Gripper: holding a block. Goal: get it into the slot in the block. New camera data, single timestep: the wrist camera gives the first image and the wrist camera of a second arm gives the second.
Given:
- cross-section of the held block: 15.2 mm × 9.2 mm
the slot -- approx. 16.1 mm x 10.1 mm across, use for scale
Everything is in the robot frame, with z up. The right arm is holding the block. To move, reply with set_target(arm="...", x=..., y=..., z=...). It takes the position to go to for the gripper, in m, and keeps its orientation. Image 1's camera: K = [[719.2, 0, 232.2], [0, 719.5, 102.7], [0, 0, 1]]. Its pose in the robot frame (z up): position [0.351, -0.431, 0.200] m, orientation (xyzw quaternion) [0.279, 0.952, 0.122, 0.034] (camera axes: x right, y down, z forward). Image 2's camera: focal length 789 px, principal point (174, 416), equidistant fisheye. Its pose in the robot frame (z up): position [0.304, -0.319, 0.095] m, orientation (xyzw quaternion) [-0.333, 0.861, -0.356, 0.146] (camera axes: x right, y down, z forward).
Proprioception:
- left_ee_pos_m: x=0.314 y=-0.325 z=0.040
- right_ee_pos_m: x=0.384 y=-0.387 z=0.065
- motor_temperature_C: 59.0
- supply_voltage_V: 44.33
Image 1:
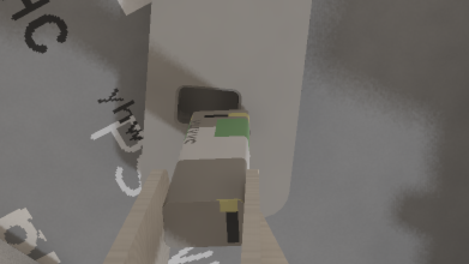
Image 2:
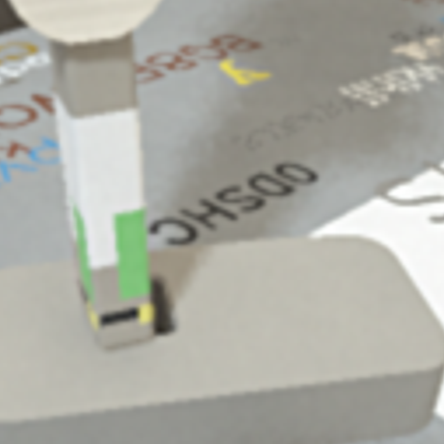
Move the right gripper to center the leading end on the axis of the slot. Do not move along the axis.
set_target(arm="right", x=0.384, y=-0.393, z=0.065)
